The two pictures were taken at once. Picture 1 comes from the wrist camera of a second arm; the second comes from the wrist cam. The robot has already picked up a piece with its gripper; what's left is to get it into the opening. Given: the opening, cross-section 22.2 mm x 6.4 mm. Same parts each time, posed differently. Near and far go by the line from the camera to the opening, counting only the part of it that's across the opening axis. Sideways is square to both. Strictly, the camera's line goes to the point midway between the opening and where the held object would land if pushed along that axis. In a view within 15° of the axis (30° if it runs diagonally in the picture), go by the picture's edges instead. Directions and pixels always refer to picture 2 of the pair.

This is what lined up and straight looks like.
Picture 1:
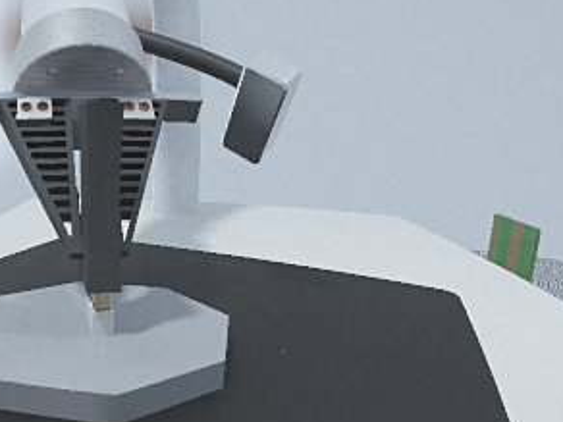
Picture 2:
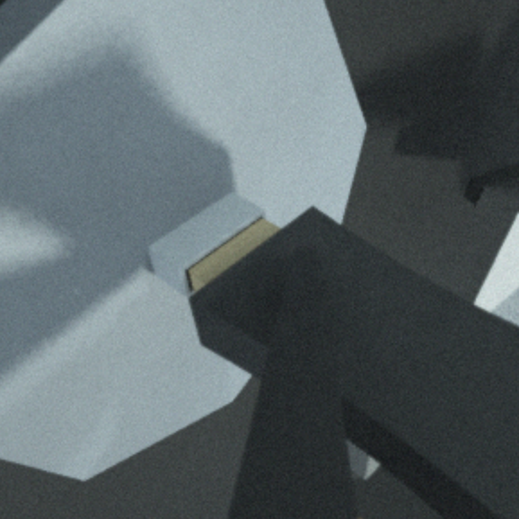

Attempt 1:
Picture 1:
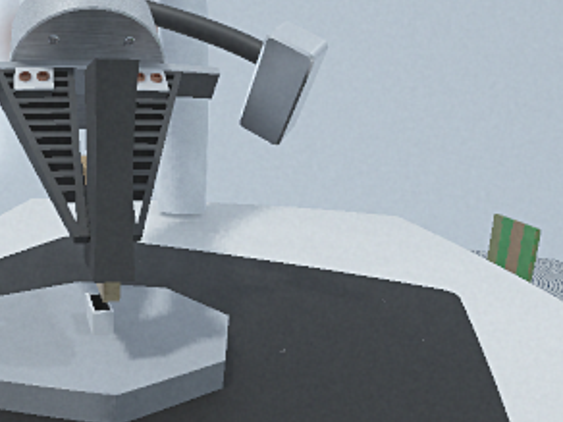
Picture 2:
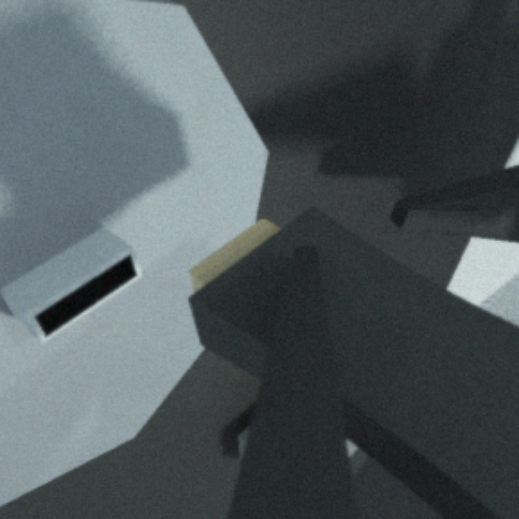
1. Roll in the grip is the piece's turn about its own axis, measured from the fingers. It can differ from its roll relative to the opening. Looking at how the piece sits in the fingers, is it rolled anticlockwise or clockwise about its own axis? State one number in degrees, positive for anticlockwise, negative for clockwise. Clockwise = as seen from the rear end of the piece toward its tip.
0

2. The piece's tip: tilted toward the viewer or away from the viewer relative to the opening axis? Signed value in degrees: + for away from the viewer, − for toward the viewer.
0

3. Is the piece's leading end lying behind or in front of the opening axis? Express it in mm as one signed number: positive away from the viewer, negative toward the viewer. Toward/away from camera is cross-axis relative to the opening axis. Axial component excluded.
12.0
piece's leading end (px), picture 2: [227, 253]
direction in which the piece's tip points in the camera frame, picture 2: [-0.74, -0.43, 0.51]

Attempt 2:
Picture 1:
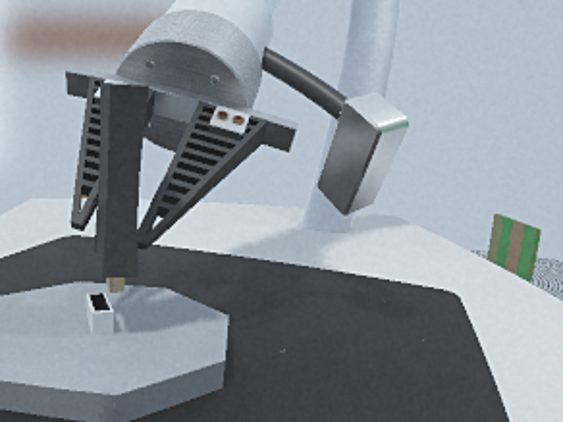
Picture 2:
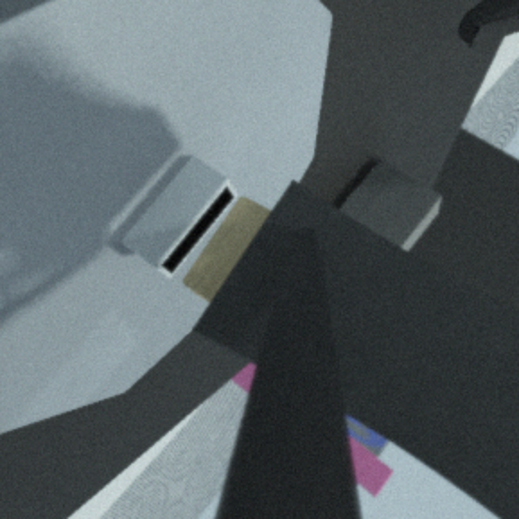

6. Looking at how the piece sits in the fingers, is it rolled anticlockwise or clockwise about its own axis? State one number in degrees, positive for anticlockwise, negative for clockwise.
26

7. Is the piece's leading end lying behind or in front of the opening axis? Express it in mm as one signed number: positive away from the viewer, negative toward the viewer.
-6.3
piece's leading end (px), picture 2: [215, 242]
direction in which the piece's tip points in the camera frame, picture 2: [-0.84, -0.46, 0.30]

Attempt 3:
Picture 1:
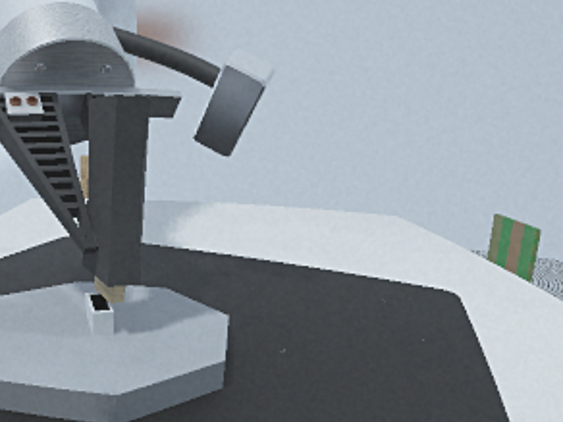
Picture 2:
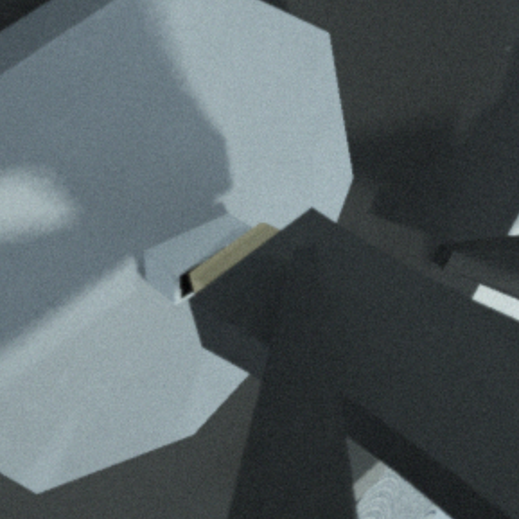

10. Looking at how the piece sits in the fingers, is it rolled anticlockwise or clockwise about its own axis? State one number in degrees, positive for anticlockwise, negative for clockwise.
0

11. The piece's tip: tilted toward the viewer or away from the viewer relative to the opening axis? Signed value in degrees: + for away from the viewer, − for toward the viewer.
2

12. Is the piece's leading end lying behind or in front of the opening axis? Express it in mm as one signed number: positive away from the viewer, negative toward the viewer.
-3.0
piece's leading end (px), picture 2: [228, 256]
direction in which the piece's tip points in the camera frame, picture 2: [-0.74, -0.40, 0.53]

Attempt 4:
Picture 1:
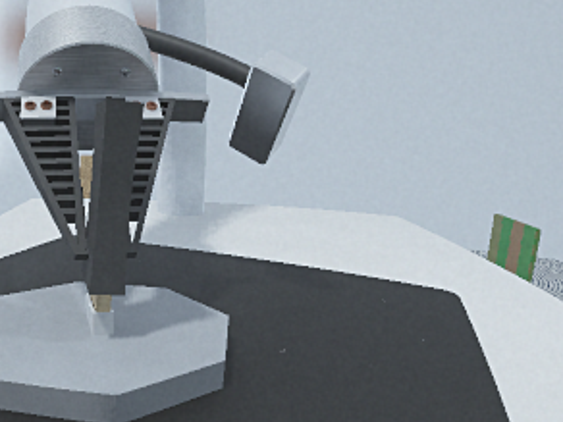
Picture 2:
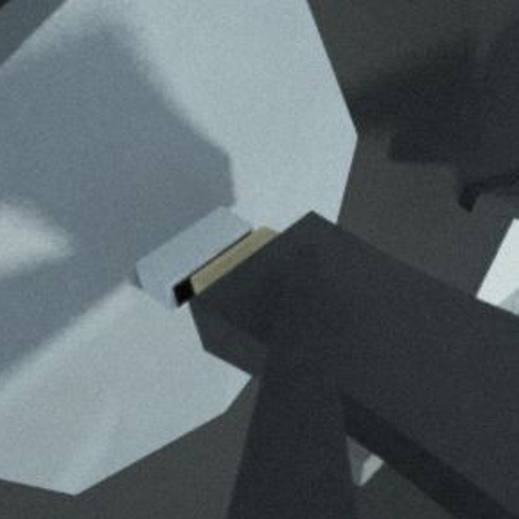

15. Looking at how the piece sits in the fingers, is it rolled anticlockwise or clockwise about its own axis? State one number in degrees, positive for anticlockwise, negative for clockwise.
0

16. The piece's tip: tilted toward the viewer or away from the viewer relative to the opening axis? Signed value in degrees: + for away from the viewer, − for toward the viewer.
4

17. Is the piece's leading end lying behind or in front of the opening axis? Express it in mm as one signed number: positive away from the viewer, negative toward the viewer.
2.1
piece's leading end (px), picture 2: [229, 260]
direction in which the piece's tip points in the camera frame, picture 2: [-0.73, -0.37, 0.57]
